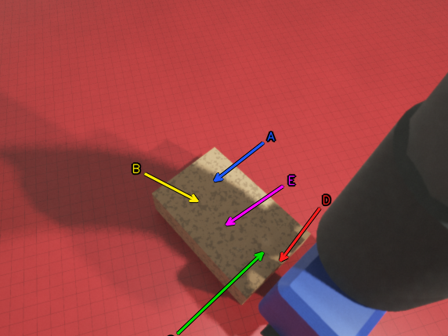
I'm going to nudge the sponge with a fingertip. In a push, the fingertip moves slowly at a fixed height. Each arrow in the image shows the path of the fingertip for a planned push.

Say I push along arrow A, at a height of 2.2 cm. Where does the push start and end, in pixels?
From (262, 143) to (215, 180)

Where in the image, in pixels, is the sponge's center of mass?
(227, 220)

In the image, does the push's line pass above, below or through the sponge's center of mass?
Above it

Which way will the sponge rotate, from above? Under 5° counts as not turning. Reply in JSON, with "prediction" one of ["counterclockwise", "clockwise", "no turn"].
{"prediction": "counterclockwise"}
